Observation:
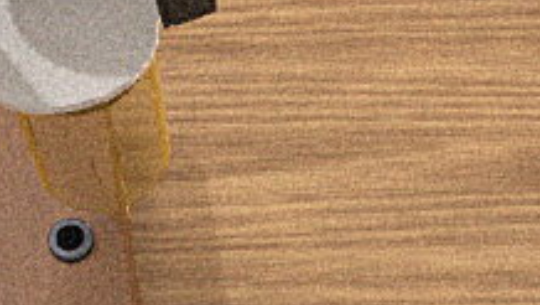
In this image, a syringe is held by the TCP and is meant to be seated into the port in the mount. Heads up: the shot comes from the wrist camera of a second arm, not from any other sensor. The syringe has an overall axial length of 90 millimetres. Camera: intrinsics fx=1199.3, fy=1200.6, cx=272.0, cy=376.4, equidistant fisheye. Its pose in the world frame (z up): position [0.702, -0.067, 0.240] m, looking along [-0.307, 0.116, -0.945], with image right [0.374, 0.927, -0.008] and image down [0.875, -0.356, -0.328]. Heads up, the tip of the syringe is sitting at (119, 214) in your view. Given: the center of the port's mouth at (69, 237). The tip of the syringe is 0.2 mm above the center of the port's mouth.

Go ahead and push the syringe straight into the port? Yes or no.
No. Move the syringe 10 mm left and 1 mm towards the camera. Then push it straight in.

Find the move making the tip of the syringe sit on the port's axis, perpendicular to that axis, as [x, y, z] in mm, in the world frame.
[0.8, -10.3, 0.0]

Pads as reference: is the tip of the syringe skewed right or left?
left

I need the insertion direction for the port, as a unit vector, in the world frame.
[0.00, 0.00, -1.00]

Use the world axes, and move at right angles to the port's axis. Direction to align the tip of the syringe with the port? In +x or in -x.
+x

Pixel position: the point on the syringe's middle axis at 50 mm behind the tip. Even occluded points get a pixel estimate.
(79, 65)

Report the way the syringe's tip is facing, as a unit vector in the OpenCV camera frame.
[0.01, 0.33, 0.94]

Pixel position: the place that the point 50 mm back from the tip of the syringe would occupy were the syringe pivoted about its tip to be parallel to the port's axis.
(79, 65)

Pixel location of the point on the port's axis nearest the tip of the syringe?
(69, 237)

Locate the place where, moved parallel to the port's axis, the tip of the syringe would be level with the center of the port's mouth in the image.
(119, 214)
